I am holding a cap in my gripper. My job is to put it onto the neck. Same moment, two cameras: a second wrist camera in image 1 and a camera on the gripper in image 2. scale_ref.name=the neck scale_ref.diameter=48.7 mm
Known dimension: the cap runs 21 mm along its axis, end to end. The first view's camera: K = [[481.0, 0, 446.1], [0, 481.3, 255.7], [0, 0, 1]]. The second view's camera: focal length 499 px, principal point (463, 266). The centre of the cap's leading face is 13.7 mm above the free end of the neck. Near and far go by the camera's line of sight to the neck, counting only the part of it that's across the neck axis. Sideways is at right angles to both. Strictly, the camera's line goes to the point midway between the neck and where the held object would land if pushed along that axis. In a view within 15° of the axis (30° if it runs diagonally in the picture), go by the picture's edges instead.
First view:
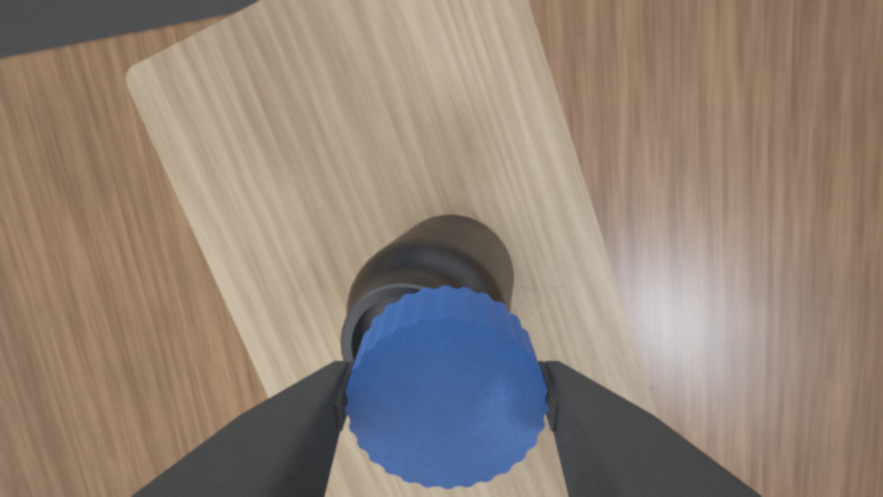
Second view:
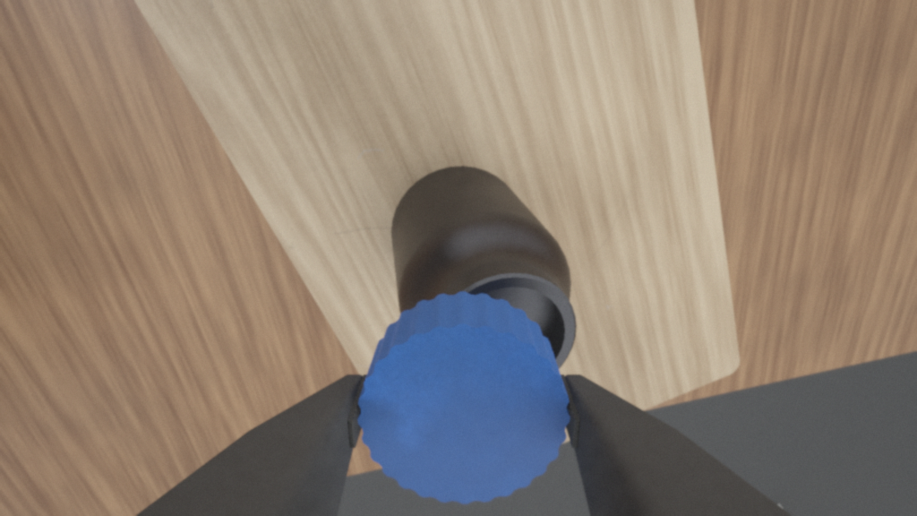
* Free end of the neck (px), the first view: (405, 351)
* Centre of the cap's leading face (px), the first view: (446, 367)
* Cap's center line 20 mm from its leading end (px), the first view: (446, 407)
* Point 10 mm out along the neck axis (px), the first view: (398, 364)
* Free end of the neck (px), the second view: (506, 341)
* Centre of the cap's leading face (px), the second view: (463, 377)
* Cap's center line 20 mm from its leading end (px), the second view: (463, 418)
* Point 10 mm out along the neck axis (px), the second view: (514, 358)
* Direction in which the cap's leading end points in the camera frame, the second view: [0.00, -0.33, 0.94]
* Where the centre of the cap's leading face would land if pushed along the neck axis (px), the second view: (456, 351)
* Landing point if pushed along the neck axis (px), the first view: (453, 349)
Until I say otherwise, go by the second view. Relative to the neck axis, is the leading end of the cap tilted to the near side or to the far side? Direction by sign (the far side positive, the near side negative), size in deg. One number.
+8.7
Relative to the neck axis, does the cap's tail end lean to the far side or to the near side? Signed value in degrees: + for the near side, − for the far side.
+8.7
